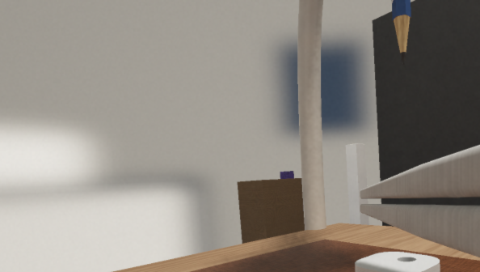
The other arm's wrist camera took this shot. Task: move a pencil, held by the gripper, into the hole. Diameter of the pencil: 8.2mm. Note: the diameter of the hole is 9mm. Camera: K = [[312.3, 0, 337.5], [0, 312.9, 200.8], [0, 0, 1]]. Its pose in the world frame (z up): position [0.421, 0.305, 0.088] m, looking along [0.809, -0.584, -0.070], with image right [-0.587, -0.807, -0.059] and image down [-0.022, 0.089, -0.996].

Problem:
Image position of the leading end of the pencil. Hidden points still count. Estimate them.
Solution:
(403, 63)
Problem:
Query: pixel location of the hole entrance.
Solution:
(406, 259)
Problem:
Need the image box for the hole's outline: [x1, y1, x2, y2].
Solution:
[397, 256, 416, 261]
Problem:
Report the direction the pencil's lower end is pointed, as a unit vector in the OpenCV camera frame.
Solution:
[0.06, 1.00, 0.07]
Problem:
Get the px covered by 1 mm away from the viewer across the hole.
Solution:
0.6
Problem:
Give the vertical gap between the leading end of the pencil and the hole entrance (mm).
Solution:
89 mm
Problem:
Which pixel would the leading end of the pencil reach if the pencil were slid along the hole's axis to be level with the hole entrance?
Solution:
(412, 259)
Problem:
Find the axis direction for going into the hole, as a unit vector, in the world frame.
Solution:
[0.00, 0.00, -1.00]
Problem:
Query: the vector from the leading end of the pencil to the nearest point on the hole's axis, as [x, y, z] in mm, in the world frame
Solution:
[1.6, 1.9, 0.0]
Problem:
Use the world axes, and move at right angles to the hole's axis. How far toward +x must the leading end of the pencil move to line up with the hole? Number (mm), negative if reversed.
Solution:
2
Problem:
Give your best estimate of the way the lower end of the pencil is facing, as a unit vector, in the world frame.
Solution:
[0.00, 0.00, -1.00]
